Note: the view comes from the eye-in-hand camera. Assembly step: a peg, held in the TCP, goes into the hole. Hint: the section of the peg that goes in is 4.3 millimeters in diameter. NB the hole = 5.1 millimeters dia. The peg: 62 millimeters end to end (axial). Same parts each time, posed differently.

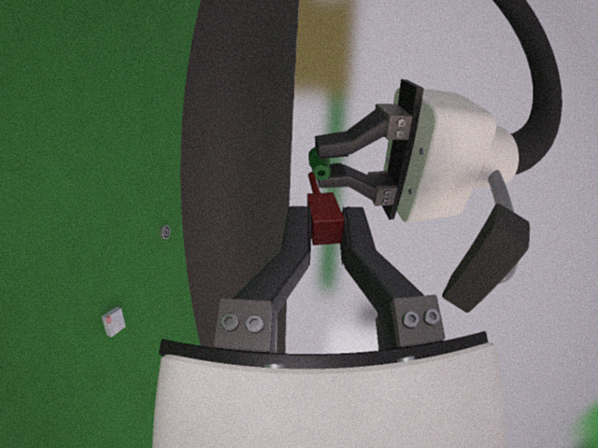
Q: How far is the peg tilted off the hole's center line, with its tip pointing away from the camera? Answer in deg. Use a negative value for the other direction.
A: 10

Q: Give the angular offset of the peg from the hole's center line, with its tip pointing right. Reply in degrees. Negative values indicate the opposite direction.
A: -5
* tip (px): [311, 174]
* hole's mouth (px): [321, 173]

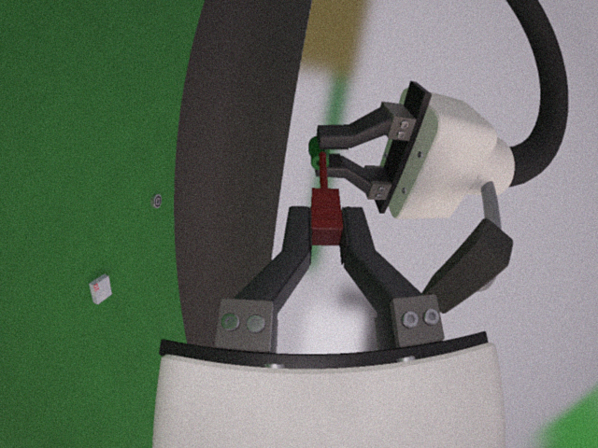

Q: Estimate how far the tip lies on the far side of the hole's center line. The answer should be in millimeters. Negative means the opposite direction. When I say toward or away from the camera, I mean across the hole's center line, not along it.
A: -11.0

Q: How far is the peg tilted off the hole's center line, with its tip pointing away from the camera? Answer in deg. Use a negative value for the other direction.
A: 0

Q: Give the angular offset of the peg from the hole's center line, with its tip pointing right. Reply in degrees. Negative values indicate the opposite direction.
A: 1
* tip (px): [322, 154]
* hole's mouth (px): [319, 163]

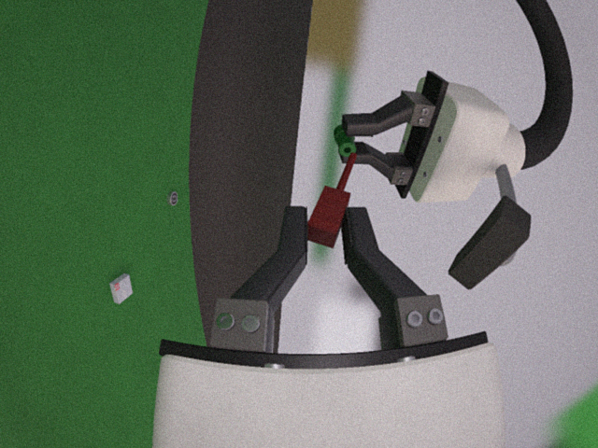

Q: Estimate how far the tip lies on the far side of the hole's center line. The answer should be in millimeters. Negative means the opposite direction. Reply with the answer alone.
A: -9.7

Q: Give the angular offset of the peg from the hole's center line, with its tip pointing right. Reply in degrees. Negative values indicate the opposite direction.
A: 21
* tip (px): [353, 155]
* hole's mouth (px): [347, 150]

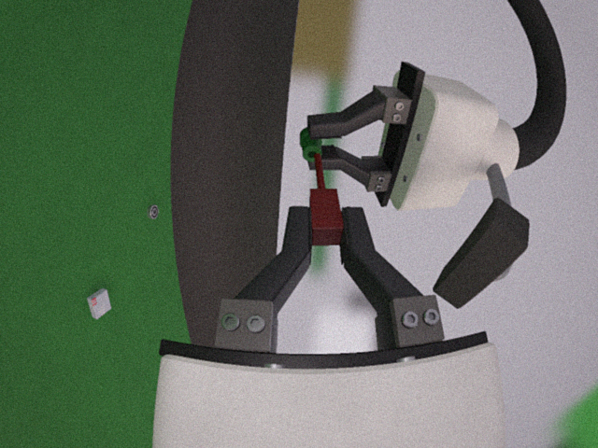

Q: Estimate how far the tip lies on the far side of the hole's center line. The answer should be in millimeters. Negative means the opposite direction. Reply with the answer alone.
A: 1.1

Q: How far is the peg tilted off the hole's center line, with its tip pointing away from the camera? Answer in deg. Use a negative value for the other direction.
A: 0

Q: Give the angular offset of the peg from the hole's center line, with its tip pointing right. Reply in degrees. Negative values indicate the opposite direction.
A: 0
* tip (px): [317, 155]
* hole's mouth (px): [312, 154]

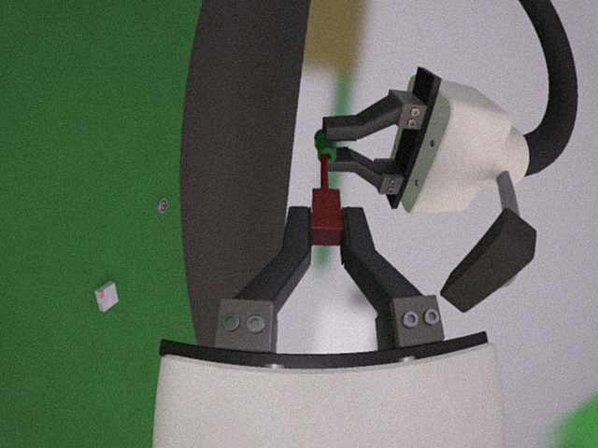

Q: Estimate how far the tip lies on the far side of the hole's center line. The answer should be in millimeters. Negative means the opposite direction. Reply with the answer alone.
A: -0.9

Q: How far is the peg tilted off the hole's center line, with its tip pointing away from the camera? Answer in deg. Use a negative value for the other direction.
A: 2

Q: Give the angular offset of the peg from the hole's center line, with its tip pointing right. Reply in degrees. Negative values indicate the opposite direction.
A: 2
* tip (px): [323, 156]
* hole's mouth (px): [327, 156]

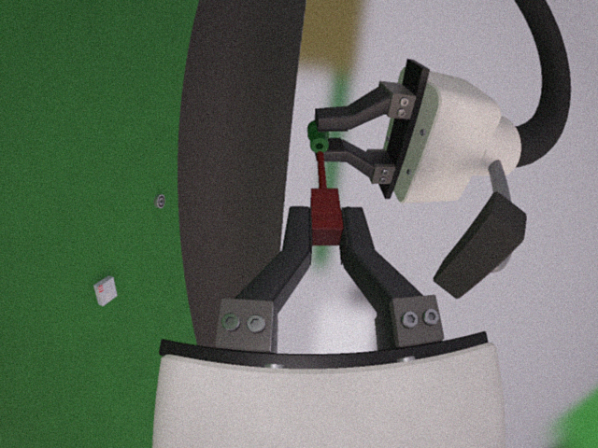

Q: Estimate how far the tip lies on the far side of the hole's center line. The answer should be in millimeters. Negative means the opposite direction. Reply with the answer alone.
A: 0.0

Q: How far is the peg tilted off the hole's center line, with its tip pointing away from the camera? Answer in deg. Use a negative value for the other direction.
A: 0

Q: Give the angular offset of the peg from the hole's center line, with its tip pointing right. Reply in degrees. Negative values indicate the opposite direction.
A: 0
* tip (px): [320, 153]
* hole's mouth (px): [319, 146]

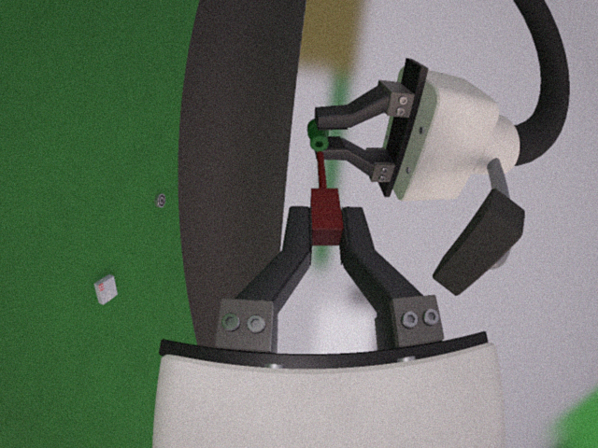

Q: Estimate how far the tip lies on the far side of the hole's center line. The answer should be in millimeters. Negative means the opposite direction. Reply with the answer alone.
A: 0.1

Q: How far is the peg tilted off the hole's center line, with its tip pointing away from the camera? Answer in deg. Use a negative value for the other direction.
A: 0

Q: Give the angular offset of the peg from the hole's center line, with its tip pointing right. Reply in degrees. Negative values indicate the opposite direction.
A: 0
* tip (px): [320, 153]
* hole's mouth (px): [319, 144]

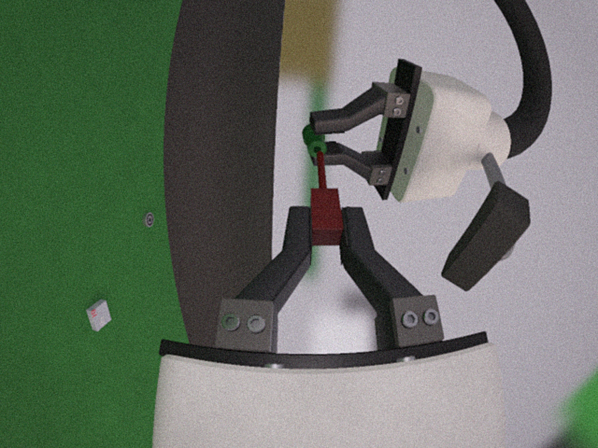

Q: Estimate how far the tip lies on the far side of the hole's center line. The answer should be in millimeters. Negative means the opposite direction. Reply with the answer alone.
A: 0.4

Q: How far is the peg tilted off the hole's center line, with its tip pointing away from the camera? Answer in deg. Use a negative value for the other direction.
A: -1

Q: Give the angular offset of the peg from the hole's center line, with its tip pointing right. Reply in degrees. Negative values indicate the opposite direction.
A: 6
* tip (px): [320, 153]
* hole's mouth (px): [317, 149]
